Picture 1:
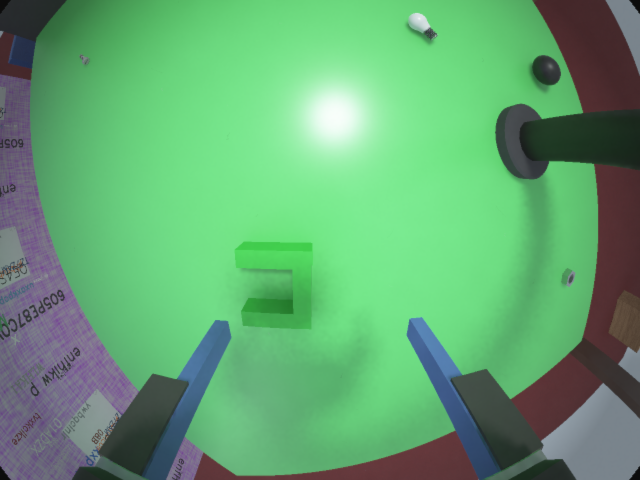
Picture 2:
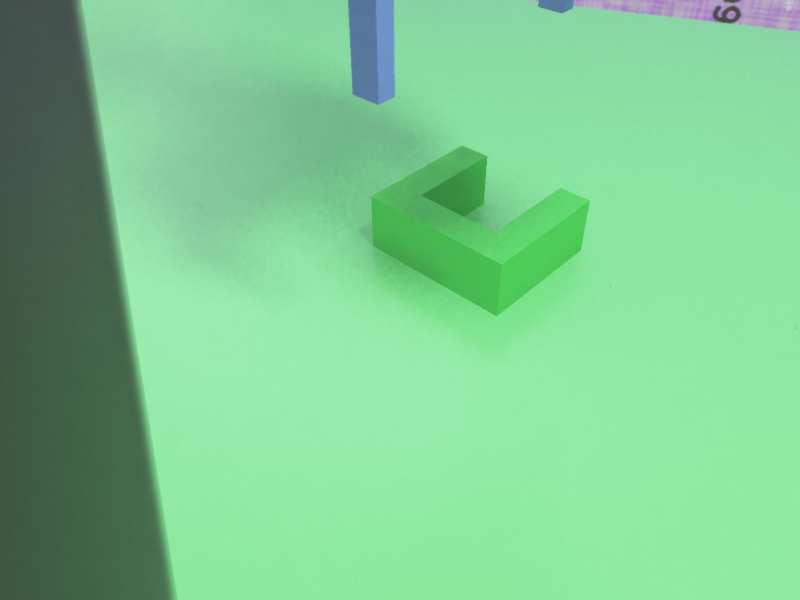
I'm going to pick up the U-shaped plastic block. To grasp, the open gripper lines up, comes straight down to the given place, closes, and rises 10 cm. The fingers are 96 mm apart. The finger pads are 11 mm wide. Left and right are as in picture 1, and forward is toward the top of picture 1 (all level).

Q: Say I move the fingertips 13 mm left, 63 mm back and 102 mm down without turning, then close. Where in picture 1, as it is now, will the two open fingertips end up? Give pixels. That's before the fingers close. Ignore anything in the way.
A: (258, 323) and (353, 323)

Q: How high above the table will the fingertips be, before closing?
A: 18 mm

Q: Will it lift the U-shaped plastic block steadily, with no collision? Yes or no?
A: No
